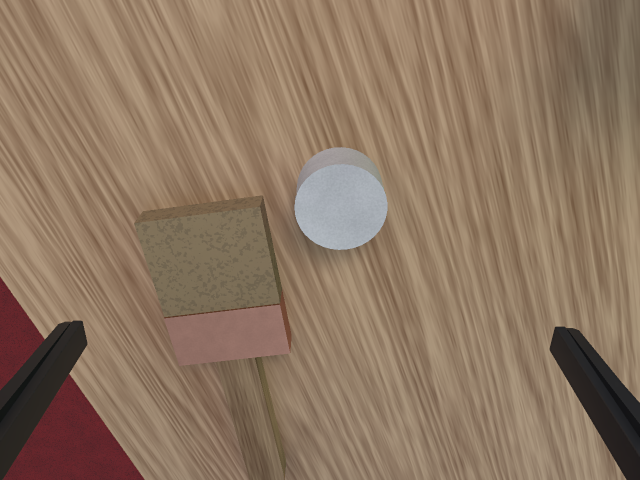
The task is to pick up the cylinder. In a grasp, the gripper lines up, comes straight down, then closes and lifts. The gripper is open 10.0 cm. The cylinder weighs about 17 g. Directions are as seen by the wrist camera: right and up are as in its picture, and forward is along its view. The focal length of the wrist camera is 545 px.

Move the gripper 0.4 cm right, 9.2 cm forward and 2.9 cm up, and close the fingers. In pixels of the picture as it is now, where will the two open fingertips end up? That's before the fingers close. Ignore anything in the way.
(199, 215) and (460, 219)

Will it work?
Yes.

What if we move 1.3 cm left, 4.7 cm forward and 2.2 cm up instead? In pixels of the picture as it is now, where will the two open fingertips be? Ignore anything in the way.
(112, 233) and (443, 237)

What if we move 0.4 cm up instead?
(86, 315) and (551, 320)

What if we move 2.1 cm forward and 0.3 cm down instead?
(121, 329) and (516, 333)
